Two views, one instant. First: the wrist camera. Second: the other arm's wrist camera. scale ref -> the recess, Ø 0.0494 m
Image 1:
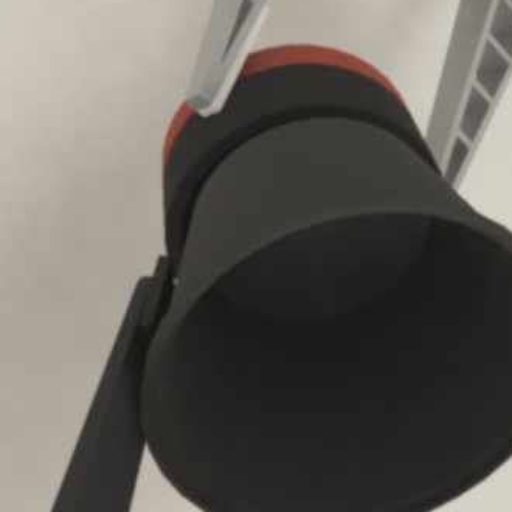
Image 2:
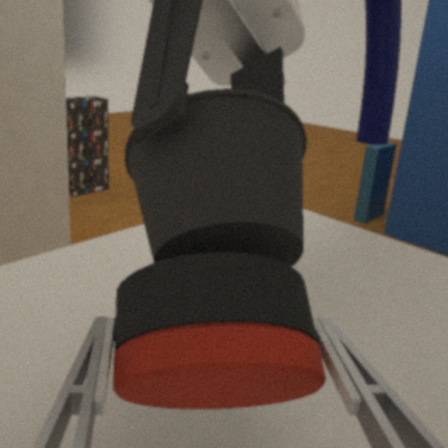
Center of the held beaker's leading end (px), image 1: (315, 225)
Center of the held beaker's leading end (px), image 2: (227, 259)
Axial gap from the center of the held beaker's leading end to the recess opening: 9 mm
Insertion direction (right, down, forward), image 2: [0.02, 0.81, -0.58]

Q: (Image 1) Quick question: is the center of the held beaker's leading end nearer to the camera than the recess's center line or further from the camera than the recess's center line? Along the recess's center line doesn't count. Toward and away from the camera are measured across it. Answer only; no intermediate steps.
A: Nearer

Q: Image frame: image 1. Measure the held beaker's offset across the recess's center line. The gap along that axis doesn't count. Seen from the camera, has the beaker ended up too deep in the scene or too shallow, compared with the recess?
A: Too shallow
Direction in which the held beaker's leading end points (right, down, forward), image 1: [-0.21, -0.44, 0.87]
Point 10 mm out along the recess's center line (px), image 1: (319, 261)

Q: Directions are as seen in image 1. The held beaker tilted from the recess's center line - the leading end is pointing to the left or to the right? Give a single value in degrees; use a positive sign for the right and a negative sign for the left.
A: 0
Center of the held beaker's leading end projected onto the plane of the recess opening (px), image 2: (230, 287)
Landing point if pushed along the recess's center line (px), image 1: (308, 198)
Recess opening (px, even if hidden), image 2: (208, 293)
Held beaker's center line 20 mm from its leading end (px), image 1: (336, 297)
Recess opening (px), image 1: (310, 230)
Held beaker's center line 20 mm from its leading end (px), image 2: (220, 202)

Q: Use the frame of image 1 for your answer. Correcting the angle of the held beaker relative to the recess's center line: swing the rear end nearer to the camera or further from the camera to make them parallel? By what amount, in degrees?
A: 1 degree nearer

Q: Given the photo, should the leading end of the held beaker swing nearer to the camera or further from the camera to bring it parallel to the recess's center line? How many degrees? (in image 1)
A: 1 degree further
